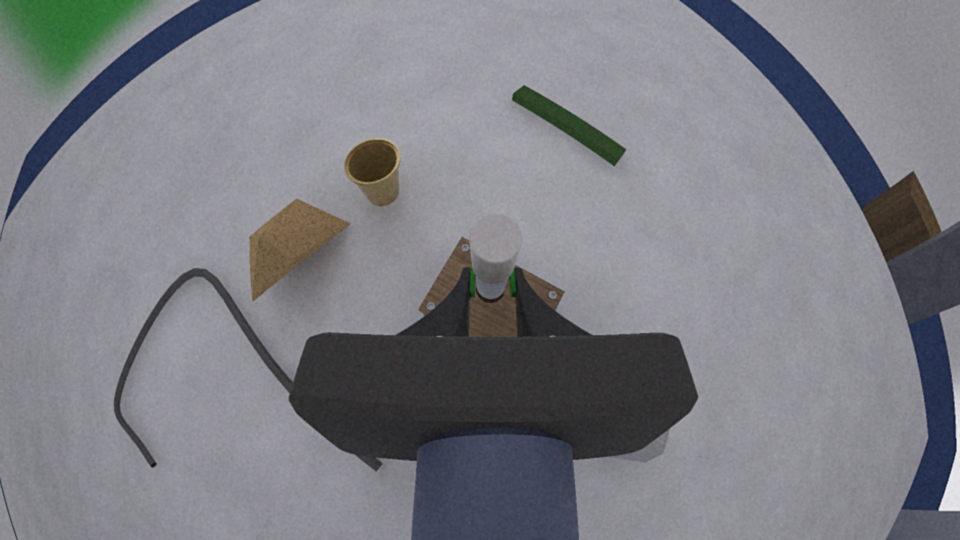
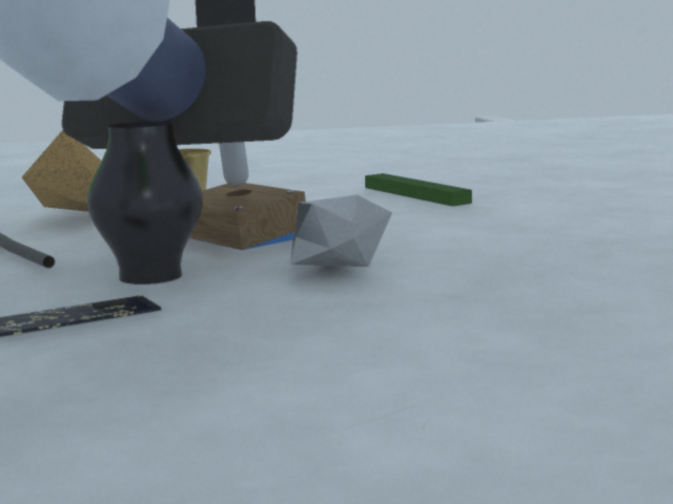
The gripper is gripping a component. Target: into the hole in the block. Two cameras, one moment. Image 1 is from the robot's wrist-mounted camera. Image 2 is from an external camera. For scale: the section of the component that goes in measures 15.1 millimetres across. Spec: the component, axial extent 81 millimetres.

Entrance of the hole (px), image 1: x=490, y=289
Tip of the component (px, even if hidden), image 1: x=490, y=287
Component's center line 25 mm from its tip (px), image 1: x=491, y=276
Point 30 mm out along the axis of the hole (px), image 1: x=491, y=276
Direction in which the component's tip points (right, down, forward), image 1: [0.02, 0.23, 0.97]
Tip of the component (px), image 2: x=237, y=186
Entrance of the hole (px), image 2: x=238, y=193
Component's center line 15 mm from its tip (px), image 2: x=234, y=161
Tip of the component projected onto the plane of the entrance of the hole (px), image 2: x=238, y=193
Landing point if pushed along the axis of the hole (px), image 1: x=490, y=288

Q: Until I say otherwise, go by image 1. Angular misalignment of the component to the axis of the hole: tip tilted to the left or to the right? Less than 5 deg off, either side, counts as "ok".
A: ok

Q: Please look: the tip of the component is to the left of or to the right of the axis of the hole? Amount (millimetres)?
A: 0.0 mm

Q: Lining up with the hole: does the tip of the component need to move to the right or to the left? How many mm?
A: 0.0 mm

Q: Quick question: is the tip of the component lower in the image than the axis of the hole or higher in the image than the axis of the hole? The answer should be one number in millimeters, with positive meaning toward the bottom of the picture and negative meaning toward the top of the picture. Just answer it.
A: -0.1
